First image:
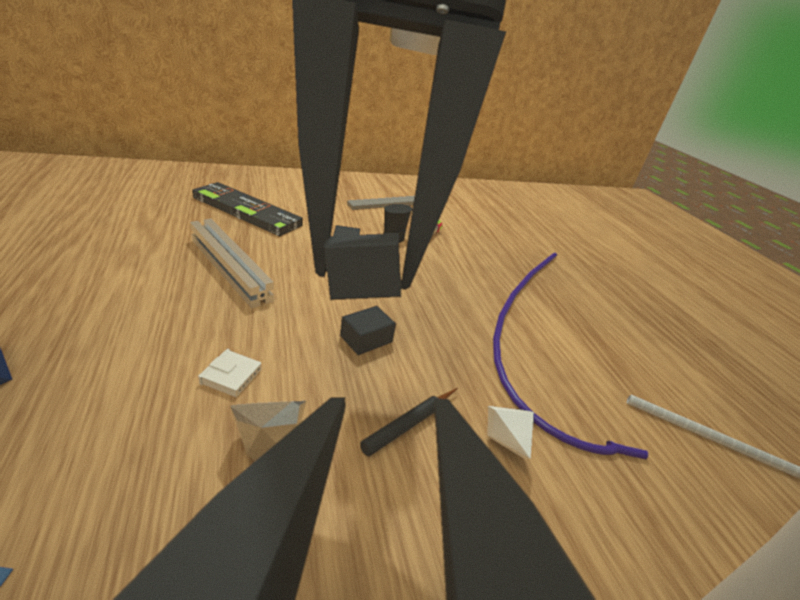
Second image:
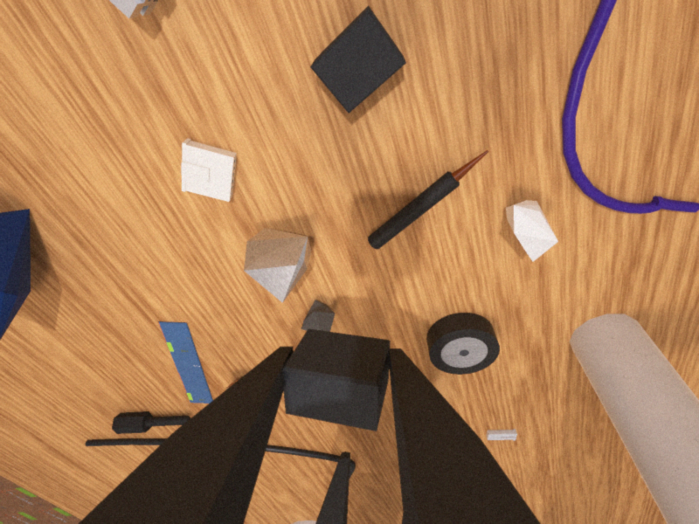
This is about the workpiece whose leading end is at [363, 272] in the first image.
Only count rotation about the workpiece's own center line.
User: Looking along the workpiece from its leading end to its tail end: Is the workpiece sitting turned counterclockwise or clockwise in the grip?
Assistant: Counterclockwise

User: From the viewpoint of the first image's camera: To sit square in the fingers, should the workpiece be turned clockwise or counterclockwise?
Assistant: Clockwise
